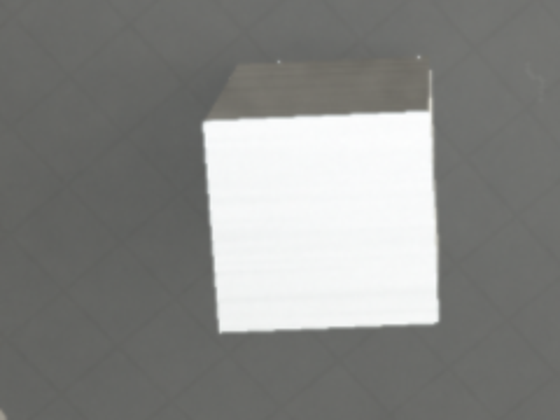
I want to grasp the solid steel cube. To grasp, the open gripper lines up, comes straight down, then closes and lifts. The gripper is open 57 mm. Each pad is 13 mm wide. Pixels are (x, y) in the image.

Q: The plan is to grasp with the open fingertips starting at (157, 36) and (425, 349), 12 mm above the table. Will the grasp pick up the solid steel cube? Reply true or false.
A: true
